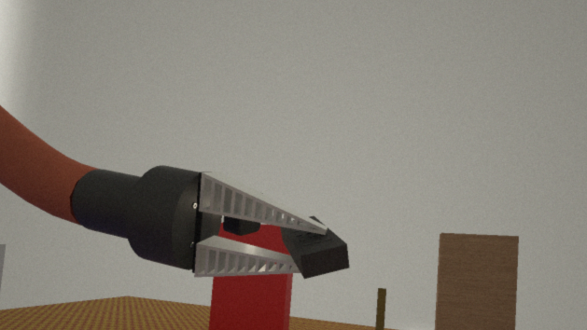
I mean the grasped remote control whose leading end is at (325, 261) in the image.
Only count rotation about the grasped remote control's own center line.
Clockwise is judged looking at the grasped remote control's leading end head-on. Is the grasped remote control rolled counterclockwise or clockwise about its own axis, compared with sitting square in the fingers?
counterclockwise
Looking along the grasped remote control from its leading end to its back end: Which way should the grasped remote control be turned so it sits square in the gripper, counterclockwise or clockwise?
clockwise
